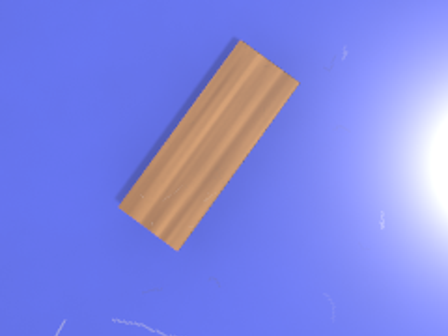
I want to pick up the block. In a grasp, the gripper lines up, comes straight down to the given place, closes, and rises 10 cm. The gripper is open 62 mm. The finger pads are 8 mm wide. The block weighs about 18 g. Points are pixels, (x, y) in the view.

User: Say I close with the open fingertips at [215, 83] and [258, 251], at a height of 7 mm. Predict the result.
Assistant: A finger hits the block on the way in.
